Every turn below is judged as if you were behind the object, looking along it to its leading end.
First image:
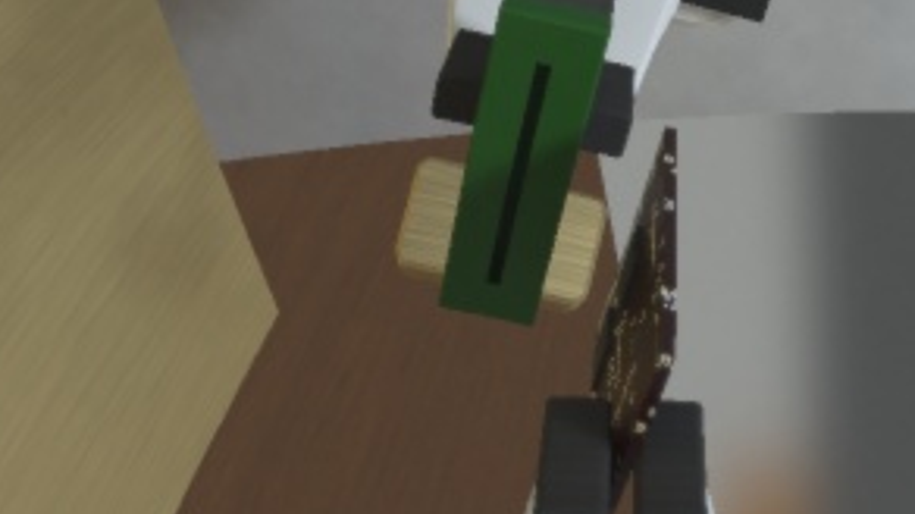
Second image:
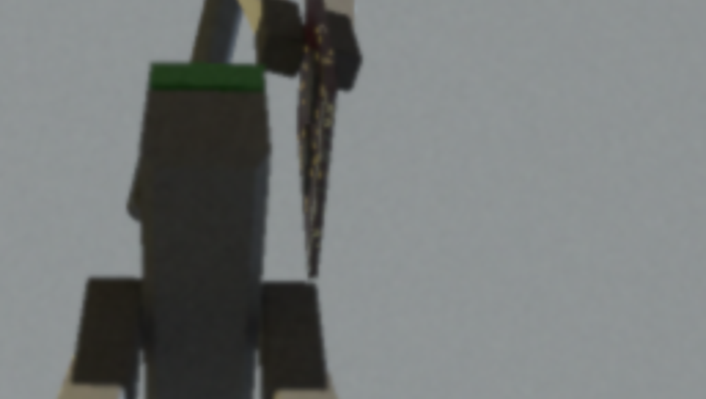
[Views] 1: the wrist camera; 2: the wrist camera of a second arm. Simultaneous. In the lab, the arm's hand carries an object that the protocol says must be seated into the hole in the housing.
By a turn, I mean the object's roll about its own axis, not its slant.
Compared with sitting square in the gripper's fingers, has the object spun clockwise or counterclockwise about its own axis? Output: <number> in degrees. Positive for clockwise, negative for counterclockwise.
13
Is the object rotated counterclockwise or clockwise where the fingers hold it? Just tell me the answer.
clockwise
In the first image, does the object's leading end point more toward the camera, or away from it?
away
